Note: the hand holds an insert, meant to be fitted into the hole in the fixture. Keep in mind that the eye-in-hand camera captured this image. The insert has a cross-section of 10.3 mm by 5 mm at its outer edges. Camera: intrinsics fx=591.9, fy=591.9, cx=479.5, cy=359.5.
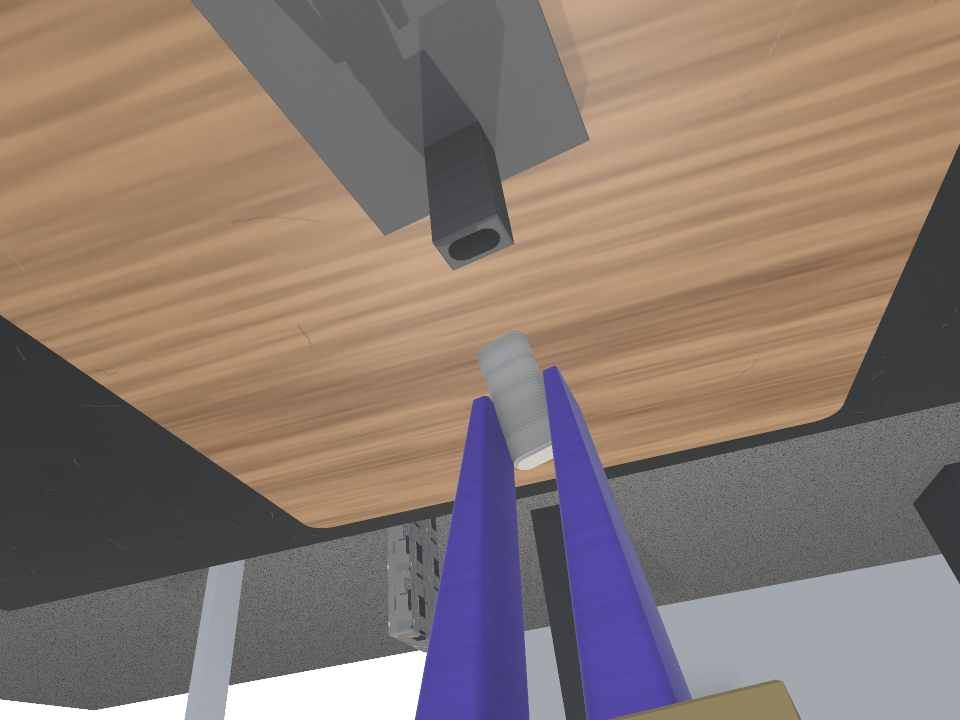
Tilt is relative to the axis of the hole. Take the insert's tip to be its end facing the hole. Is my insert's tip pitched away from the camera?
Yes.
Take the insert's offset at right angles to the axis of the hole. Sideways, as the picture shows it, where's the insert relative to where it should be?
Too far right
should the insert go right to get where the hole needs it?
no
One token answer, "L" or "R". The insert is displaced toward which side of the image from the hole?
R
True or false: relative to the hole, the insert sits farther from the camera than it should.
True
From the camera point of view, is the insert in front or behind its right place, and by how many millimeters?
Behind, 7 mm
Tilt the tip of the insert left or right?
Right
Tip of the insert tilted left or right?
Left
